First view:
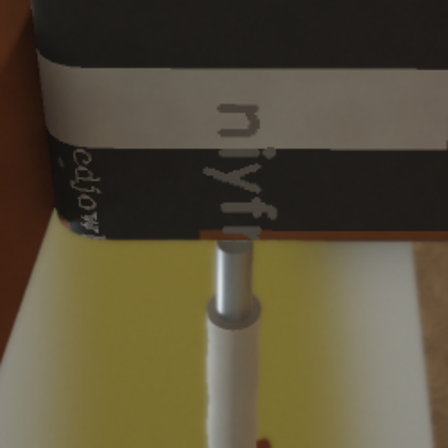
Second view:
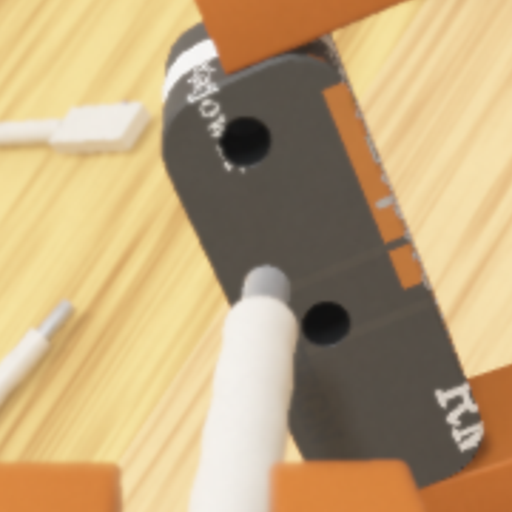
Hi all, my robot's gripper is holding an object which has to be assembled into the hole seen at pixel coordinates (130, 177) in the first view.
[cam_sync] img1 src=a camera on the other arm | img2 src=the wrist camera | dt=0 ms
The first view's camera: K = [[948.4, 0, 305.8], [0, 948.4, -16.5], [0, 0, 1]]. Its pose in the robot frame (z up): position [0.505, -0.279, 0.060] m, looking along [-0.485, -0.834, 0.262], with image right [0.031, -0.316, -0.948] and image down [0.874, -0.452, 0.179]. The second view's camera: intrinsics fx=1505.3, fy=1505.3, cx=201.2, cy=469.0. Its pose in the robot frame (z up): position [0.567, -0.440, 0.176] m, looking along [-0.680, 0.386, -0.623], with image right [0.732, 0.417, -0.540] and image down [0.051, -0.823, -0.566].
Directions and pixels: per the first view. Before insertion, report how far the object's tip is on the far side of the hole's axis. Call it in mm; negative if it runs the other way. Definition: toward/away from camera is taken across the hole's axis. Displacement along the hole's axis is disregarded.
1
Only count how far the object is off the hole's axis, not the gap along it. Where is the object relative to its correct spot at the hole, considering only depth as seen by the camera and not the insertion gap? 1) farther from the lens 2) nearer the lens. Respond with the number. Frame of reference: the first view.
1
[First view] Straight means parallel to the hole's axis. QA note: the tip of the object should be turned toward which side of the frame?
Left
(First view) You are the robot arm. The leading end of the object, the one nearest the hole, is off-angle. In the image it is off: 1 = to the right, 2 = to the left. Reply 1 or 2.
1
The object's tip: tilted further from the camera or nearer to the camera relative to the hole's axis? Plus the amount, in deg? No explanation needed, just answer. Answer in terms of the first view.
Nearer, 5°
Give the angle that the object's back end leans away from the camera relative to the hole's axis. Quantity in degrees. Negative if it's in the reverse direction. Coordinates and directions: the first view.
5
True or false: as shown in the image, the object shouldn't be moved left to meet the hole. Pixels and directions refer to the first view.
False
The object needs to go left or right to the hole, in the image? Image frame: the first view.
Left
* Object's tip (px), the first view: (234, 241)
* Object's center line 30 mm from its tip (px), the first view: (232, 430)
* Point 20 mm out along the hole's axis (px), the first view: (143, 334)
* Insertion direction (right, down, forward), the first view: [0.00, -0.92, -0.38]
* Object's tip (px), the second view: (266, 286)
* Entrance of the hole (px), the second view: (245, 142)
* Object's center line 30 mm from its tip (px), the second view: (244, 443)
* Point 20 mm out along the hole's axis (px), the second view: (253, 217)
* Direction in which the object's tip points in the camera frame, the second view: [0.09, -0.48, 0.87]
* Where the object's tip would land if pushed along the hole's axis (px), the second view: (262, 247)
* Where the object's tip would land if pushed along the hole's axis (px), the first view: (232, 163)
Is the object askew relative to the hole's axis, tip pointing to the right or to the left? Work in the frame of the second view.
Right
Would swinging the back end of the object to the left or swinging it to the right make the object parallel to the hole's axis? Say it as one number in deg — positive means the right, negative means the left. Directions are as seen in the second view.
5
